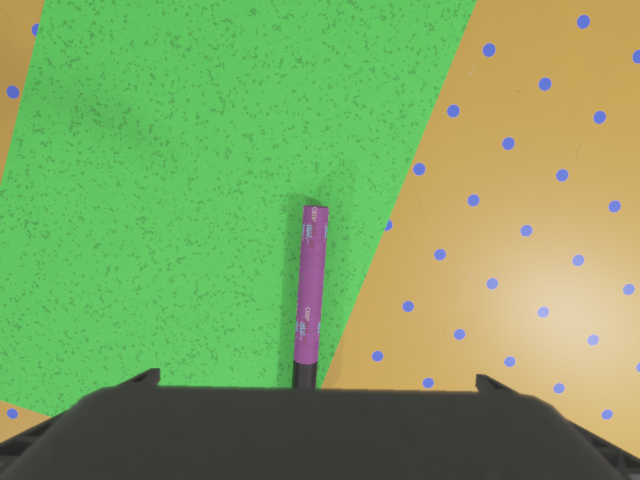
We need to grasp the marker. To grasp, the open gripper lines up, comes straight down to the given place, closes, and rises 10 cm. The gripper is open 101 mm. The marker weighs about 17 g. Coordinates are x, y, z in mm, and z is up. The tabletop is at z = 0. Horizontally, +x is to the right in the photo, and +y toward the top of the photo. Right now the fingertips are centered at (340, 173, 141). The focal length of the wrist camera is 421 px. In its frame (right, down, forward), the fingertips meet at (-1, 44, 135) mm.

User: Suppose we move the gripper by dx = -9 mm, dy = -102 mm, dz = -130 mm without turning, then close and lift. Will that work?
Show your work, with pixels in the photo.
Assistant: Open fingertips: (229, 422) and (381, 425)
Their height above the table: 11 mm
Way in: clear.
Between the pads: nothing. They close 2 mm to the side of it.
Answer: No.

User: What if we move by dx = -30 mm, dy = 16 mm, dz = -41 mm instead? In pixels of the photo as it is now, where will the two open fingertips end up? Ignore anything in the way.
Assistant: (121, 289) and (368, 293)

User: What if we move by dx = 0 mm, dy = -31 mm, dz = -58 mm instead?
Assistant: (211, 375) and (426, 379)

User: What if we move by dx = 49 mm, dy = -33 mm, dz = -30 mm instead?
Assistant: (315, 414) and (566, 419)

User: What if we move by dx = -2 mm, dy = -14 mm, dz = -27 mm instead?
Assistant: (182, 375) and (442, 380)

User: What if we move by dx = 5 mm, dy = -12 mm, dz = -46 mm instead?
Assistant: (214, 348) and (448, 353)

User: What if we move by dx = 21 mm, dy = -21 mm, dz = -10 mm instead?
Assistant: (235, 415) and (521, 421)
